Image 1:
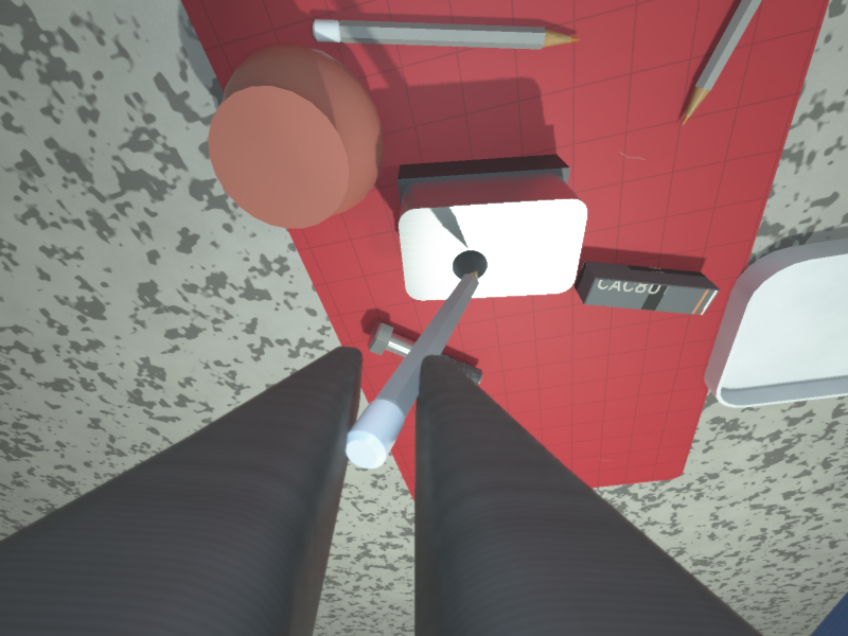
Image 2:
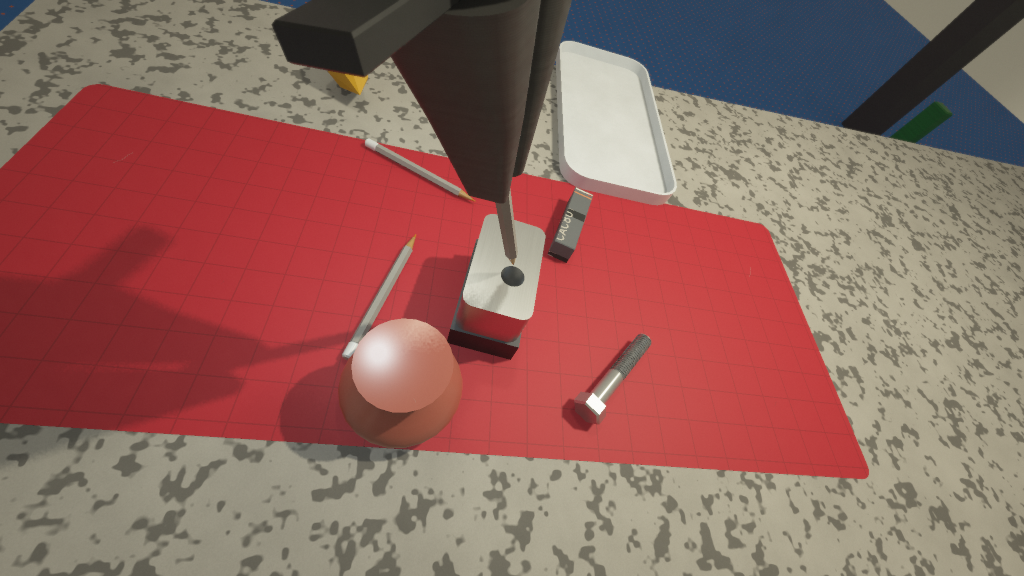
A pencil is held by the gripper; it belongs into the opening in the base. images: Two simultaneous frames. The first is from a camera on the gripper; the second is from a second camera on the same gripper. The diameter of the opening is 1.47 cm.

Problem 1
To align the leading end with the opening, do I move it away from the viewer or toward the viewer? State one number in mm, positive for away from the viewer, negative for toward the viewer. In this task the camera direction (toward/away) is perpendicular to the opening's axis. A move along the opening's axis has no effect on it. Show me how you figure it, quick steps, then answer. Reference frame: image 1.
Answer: Image 1: leading end at (476, 271), opening at (469, 266)
Image 2: leading end at (513, 264), opening at (512, 276)
Let g be the gap along the axis, d the offset away from image 1's camera, and s the offset to the right in image 1
s ≈ 2.2 mm
In image 1 it looks 2.7 mm out along the axis: 0.5 g + 0.86 d - 0.01 s = 2.7
In image 2 it looks -2.6 mm across the axis (right is positive): 0.94 d - 0.34 s = -2.6
Solving: g = 8.8 mm, d = -2.0 mm
=> 2.0
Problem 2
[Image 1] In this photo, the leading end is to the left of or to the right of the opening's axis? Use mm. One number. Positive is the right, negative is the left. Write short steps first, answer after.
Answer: Leading end at (476, 271), opening at (469, 266)
Gap along the axis ≈ 8.9 mm
Pushed straight in, it lands at (474, 260)
Its miss has a component of 5.3 px to the right
Scale that way ≈ 2.47 px/mm
Offset = 5.3 / 2.47 = 2.1 mm
=> 2.1
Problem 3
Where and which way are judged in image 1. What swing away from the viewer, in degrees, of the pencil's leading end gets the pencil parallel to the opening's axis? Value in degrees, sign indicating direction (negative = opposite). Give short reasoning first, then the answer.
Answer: Leading end at (476, 271)
50 mm back along its center line: (446, 319)
If it were straight, that would be at (494, 360)
The difference has a component of 40.3 px toward the viewer
At about 2.69 px/mm, that's 40.3 / 2.69 = 15.0 mm
Its back end leans asin(15.0 / 50) = 17° that way, so its leading end points away from the viewer
=> -17
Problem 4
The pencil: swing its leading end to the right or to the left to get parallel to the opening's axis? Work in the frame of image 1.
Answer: left
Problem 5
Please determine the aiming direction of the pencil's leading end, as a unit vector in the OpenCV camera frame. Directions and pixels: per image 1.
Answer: [0.29, -0.37, 0.89]
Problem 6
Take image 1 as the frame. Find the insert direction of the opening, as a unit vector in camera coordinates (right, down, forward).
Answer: [0.01, -0.60, 0.80]
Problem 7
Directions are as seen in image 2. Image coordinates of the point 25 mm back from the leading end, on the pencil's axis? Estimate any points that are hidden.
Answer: (510, 245)
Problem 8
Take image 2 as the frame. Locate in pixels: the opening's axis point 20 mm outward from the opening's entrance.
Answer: (521, 257)
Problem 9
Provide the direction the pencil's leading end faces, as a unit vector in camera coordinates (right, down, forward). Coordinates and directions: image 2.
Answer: [0.06, 0.33, 0.94]
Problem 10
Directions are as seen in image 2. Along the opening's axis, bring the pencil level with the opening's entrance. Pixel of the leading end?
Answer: (509, 272)
